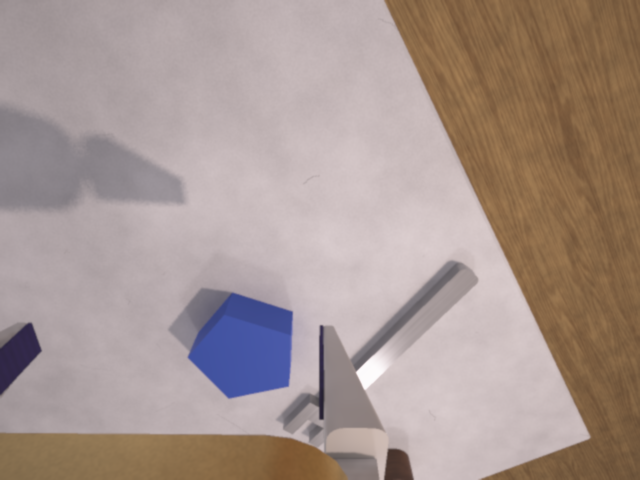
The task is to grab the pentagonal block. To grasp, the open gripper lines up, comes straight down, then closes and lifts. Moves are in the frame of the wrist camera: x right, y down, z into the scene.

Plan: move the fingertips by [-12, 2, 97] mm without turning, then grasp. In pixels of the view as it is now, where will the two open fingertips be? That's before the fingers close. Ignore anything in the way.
[136, 299] and [298, 301]

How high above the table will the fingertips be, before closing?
7 mm

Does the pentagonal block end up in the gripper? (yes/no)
no

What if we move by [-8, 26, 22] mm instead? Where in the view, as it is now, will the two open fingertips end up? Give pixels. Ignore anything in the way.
[57, 389] and [298, 391]

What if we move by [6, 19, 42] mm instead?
[118, 356] and [332, 358]

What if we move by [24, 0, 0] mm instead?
[108, 336] and [389, 339]

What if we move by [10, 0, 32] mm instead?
[116, 317] and [342, 319]
